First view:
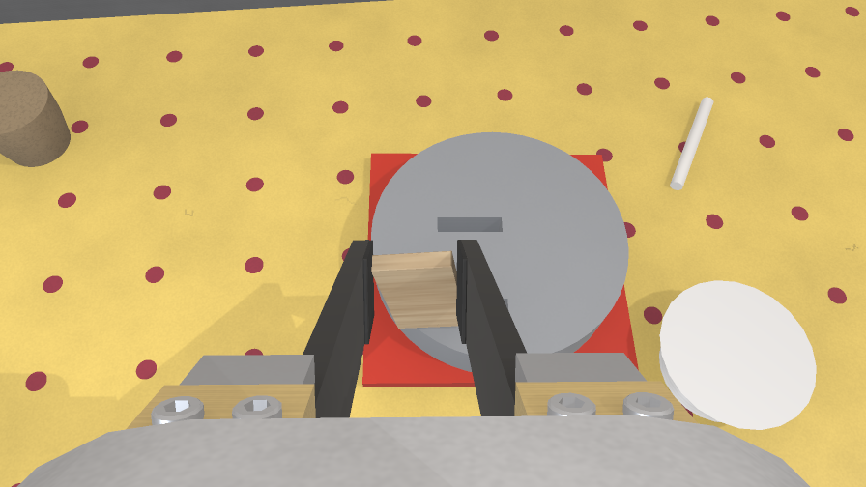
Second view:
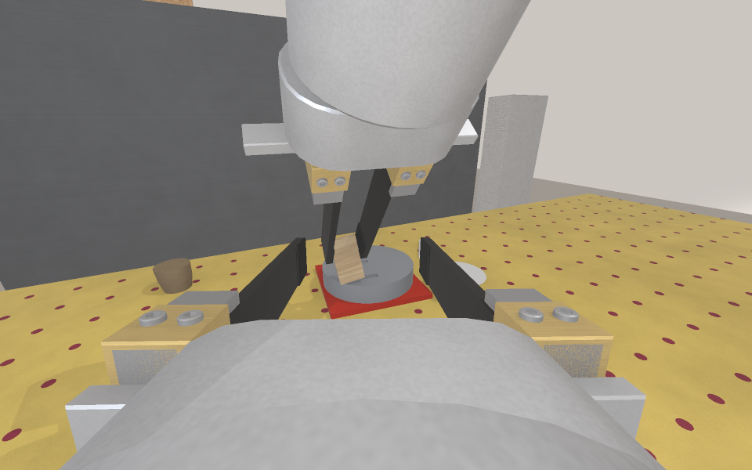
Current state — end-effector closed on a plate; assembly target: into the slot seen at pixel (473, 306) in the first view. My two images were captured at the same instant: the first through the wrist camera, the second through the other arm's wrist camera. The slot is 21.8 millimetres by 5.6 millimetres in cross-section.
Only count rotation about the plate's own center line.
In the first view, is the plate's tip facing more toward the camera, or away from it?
away
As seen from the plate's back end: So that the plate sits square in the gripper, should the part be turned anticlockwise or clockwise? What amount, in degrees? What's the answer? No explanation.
anticlockwise, 2°
